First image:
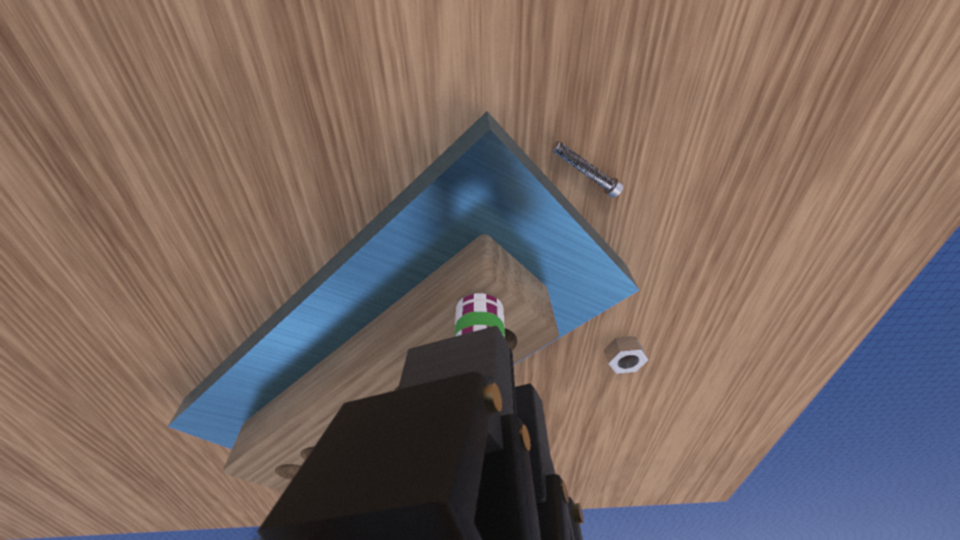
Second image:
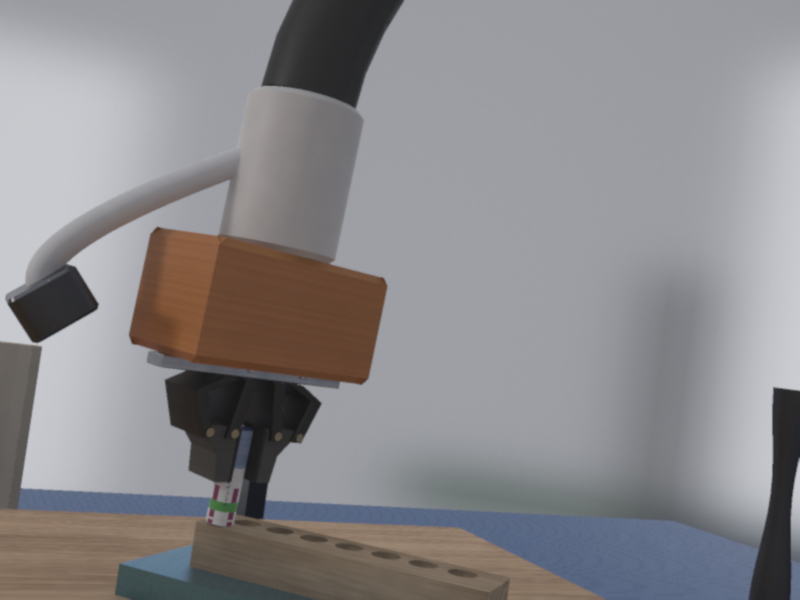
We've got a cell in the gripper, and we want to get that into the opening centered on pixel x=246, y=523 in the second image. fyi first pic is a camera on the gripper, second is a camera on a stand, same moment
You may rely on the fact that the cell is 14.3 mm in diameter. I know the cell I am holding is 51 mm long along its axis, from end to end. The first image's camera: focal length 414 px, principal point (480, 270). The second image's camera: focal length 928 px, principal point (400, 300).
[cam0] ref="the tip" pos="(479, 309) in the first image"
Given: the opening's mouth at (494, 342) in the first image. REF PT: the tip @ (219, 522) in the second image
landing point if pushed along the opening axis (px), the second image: (219, 524)

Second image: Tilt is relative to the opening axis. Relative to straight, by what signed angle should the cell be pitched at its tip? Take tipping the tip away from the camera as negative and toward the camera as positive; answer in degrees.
+2°

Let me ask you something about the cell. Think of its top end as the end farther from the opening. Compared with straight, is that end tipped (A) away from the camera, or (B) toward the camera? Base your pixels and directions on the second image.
B
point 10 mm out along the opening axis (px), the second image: (249, 504)
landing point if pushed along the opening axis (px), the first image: (479, 307)
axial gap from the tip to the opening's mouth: 1 mm

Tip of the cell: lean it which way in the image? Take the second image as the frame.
Right

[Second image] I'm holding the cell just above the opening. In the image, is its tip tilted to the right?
No

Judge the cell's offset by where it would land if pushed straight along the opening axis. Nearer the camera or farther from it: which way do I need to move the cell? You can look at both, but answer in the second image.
Farther from it.

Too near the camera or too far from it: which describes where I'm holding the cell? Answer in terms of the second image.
Too near the camera.
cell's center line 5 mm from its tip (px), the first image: (479, 321)
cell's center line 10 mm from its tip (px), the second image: (223, 503)
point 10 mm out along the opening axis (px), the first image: (497, 367)
